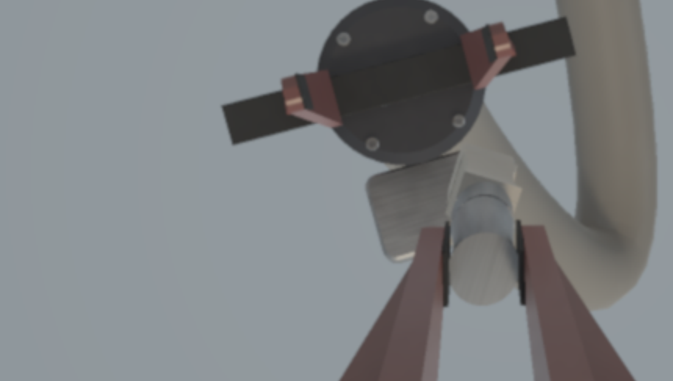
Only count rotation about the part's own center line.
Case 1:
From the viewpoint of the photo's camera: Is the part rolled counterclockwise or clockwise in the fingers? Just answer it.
Clockwise
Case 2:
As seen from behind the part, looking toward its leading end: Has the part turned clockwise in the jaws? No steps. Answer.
Yes
